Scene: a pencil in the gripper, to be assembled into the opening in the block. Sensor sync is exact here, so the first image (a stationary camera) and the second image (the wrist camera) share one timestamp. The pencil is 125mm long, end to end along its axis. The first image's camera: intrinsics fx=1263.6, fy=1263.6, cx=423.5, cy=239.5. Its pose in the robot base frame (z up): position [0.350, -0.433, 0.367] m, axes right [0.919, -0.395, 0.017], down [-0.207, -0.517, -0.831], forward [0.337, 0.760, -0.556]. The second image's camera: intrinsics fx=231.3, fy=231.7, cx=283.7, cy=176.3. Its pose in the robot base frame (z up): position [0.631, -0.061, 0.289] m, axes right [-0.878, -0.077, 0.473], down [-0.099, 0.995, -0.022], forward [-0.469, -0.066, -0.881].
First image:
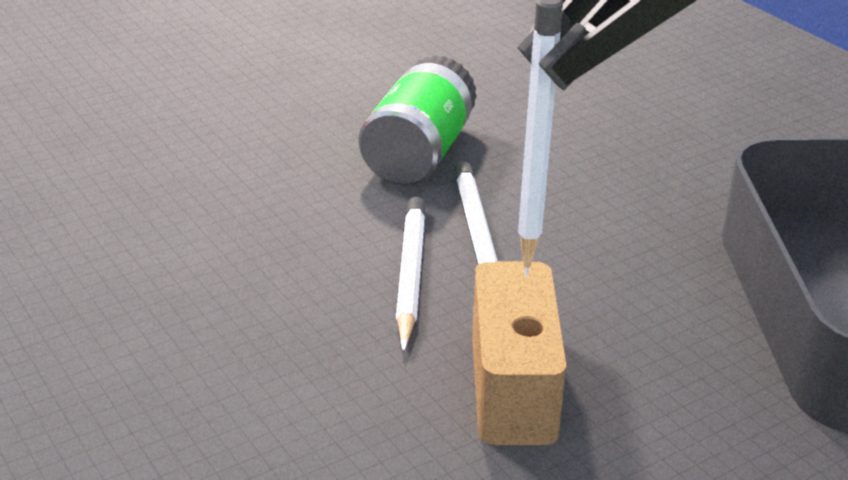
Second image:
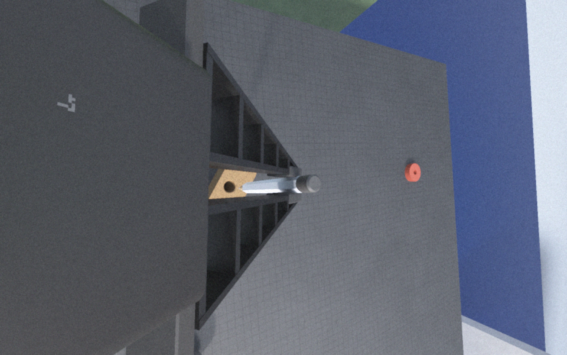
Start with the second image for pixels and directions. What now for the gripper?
Swing the pencil's back end 2.5° down in the image, pivoting on its leading end. Shift the pencil 2.4 mm closer to the camera. Then guide it straight in.
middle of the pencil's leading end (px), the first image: (526, 276)
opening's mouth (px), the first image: (528, 326)
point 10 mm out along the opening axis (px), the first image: (529, 307)
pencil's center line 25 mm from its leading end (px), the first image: (530, 227)
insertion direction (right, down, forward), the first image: [-0.02, 0.83, 0.56]
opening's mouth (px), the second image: (229, 186)
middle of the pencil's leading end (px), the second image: (238, 188)
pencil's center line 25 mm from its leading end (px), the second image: (247, 187)
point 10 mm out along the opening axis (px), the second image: (232, 186)
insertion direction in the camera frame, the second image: [-0.47, 0.02, 0.88]
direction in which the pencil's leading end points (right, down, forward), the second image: [-0.49, 0.06, 0.87]
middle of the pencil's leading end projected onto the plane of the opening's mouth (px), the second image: (231, 187)
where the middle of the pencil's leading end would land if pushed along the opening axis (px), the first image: (522, 326)
